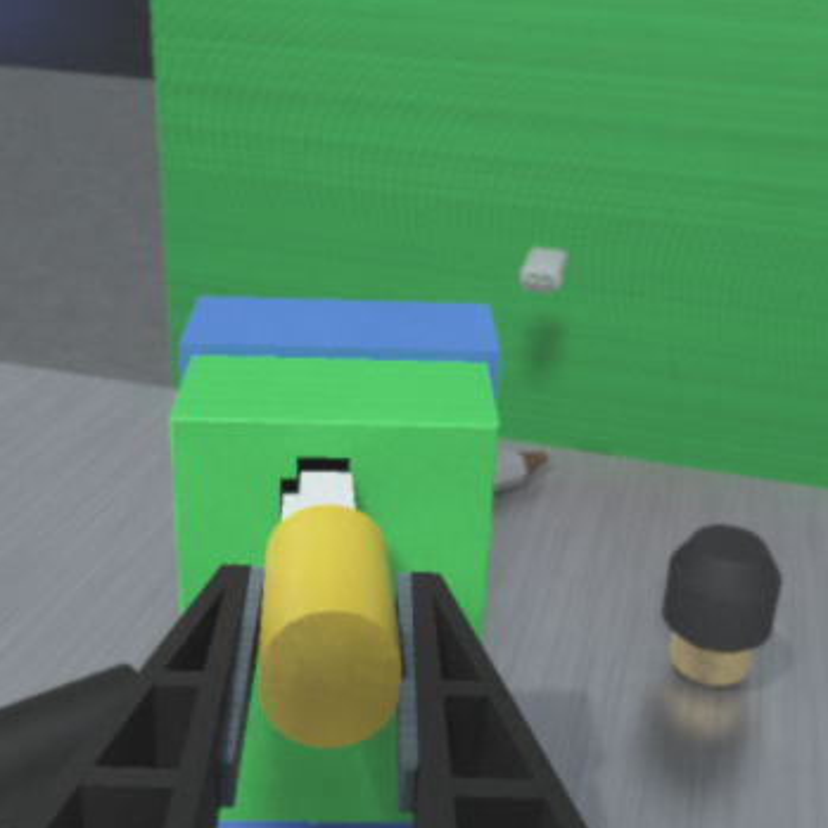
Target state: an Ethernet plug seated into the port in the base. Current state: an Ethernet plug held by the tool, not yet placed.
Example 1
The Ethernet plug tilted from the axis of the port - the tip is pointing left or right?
Left
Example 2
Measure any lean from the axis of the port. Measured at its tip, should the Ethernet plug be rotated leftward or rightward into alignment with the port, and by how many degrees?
Rightward, 3°
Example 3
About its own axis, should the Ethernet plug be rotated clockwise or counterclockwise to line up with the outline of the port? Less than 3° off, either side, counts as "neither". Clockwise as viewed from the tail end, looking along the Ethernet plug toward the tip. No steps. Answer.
neither
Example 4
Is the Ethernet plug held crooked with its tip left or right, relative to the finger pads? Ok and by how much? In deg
3° left
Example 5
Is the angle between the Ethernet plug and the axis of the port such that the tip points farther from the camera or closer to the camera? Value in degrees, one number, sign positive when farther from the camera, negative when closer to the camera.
5
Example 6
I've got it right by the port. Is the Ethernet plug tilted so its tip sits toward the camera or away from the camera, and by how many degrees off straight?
Tip away from the camera, 5°
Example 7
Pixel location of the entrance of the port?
(323, 497)
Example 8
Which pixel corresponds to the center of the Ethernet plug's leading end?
(324, 511)
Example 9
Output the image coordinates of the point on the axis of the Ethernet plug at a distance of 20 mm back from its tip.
(327, 584)
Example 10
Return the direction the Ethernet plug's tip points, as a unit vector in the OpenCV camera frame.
[-0.09, -0.36, 0.93]
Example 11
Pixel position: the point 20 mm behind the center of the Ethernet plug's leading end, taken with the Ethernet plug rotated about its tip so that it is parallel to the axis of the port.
(317, 596)
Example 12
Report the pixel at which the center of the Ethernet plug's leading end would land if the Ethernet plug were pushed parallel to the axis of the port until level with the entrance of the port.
(325, 502)
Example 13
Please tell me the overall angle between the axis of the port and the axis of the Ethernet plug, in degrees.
6
